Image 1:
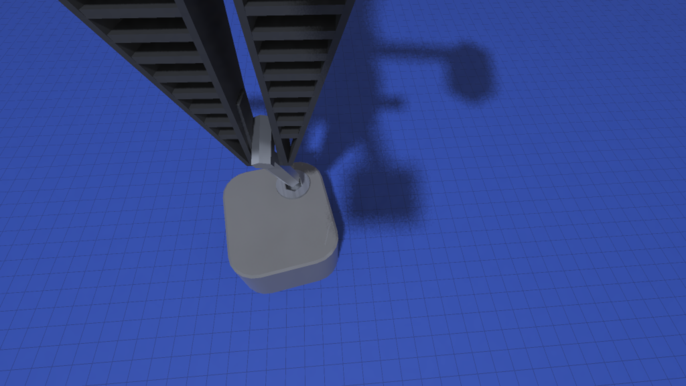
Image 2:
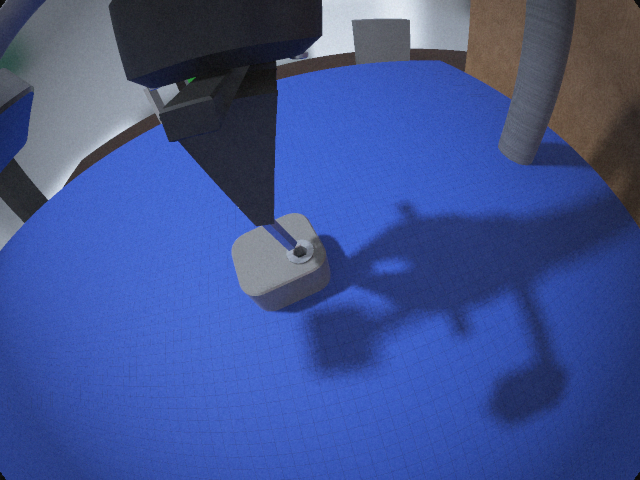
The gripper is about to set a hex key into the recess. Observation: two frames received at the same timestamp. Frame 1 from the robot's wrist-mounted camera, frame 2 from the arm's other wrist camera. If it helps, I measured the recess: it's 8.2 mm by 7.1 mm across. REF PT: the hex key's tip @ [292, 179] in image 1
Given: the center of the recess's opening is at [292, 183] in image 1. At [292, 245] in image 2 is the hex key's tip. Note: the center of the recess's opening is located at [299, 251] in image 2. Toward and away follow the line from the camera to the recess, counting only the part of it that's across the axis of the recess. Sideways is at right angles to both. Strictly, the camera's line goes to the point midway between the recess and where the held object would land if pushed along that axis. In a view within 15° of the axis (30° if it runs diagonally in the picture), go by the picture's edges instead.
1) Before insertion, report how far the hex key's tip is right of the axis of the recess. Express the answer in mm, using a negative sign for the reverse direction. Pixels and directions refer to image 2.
-2.9

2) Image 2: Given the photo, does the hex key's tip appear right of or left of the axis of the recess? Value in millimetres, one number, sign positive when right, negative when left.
-2.9

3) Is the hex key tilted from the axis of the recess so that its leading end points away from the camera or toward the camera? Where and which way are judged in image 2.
Toward

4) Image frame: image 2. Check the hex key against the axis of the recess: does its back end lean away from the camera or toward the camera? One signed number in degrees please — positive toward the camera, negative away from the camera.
-12

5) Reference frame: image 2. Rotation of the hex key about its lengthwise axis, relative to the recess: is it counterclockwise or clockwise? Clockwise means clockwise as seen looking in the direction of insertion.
Clockwise

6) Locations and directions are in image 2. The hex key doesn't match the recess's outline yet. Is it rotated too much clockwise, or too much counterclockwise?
It's rotated too much clockwise.

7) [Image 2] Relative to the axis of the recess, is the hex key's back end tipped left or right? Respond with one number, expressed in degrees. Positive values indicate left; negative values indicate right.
18

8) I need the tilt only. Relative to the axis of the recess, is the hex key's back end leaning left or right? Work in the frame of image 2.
Left

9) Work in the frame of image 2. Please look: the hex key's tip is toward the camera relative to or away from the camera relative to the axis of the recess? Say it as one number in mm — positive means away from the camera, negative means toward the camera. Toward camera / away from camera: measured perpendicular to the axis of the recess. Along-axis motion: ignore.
-0.2

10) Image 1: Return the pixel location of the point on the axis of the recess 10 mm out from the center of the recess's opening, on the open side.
[290, 171]

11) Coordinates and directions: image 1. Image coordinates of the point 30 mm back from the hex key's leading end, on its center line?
[269, 160]

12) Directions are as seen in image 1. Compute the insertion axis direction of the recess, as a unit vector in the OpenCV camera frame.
[-0.02, 0.51, 0.86]

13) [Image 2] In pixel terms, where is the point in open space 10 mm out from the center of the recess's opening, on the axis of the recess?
[296, 241]

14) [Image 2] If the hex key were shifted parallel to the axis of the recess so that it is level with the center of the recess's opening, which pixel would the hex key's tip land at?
[295, 253]

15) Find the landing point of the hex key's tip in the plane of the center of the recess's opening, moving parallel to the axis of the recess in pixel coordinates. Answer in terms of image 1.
[294, 188]
